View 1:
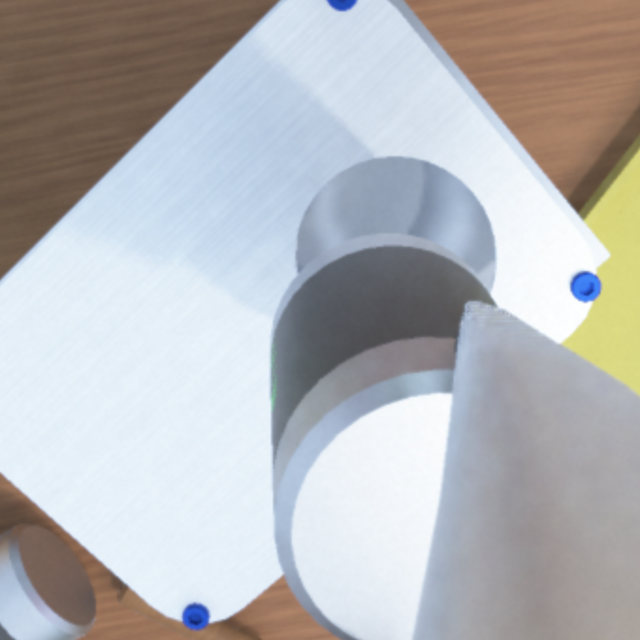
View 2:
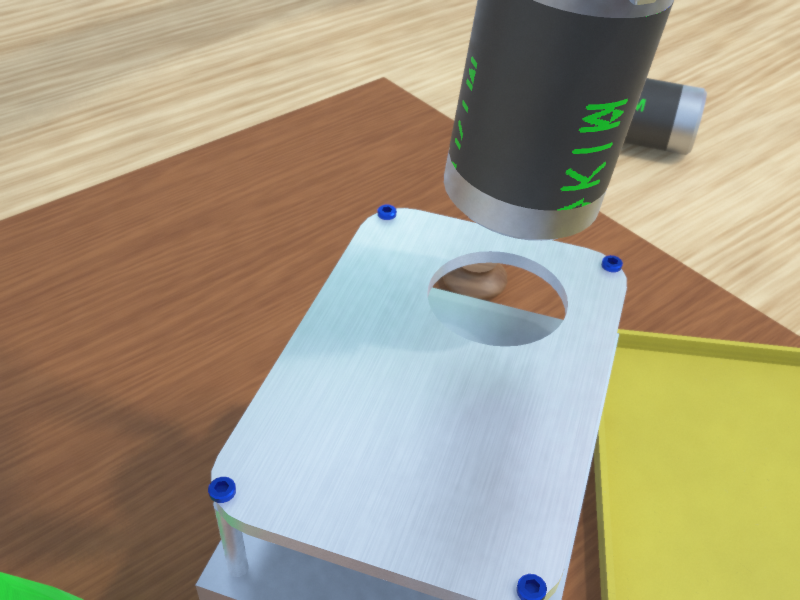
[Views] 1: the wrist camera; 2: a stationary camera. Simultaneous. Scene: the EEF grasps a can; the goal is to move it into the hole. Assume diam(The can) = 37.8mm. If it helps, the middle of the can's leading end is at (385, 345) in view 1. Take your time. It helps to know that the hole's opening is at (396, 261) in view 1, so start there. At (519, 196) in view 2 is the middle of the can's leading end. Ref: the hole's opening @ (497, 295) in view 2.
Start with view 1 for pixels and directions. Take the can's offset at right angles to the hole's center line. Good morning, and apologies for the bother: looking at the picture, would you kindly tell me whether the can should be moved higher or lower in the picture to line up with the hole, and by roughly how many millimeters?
Higher, by 5.8 mm
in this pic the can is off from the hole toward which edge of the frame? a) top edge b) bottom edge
b
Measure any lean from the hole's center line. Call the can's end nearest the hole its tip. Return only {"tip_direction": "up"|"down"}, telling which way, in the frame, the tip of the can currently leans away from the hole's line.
{"tip_direction": "up"}
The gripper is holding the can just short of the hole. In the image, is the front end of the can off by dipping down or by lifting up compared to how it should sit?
up
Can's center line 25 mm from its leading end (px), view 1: (401, 400)
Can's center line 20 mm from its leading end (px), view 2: (539, 124)
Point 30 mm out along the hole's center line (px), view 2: (509, 208)
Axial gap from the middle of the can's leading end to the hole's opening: 38.3 mm
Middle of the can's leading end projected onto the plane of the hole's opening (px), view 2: (502, 311)
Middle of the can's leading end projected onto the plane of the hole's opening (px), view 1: (384, 291)
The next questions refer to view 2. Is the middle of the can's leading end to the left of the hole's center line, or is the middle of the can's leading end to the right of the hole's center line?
Right
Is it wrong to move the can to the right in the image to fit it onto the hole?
Yes
